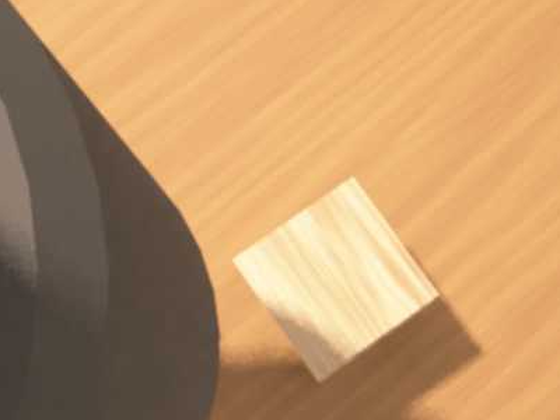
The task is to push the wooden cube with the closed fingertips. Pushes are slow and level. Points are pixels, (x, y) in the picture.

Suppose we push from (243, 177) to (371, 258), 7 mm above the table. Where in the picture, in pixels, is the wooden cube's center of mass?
(335, 287)

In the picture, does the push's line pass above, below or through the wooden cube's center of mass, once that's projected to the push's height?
Above it

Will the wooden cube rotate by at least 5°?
Yes
